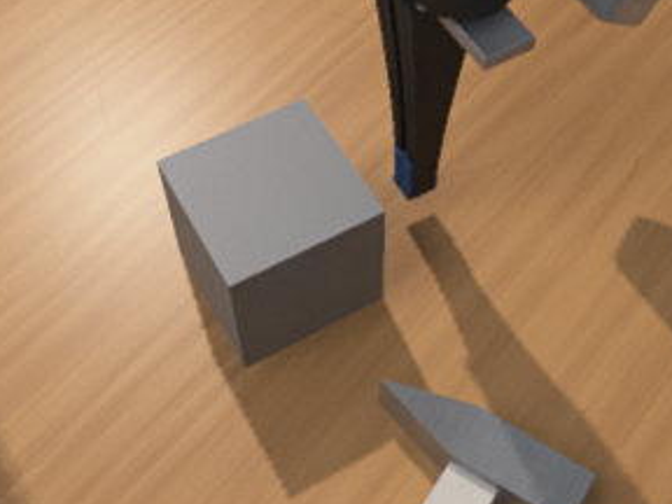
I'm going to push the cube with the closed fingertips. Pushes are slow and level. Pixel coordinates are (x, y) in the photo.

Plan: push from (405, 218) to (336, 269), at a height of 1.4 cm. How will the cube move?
It slides, and turns clockwise by about 10° (seen from above).
